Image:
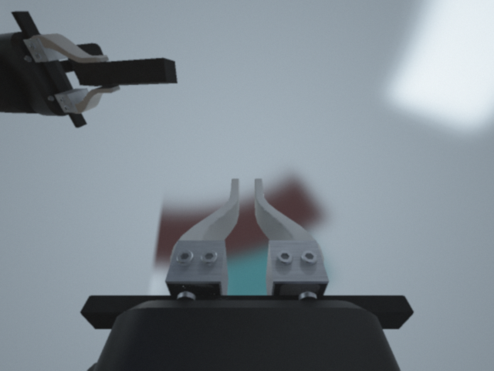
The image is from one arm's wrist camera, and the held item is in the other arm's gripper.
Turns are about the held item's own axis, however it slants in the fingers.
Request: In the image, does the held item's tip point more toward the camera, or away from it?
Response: Toward
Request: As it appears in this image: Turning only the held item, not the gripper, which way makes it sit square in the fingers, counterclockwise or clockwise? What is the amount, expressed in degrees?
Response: Counterclockwise, 16°
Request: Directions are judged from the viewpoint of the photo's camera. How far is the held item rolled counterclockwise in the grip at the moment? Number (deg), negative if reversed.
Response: -16
